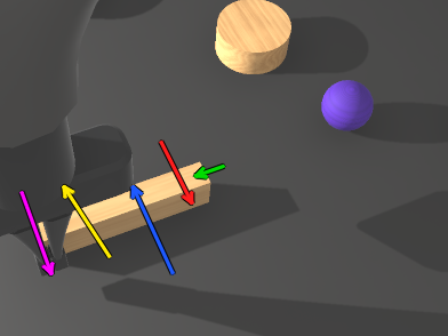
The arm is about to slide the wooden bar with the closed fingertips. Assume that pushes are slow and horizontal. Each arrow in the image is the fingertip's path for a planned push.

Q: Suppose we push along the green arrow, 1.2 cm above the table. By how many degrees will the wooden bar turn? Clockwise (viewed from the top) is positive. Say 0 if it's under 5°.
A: 0
